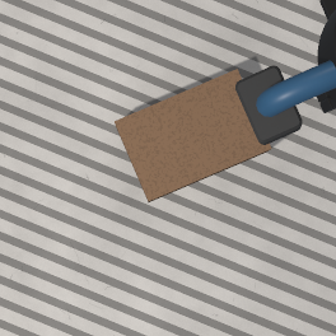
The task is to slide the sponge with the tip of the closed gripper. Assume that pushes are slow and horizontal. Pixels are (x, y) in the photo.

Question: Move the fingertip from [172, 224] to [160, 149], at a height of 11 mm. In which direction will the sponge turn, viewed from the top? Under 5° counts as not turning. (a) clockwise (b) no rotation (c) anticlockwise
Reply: a
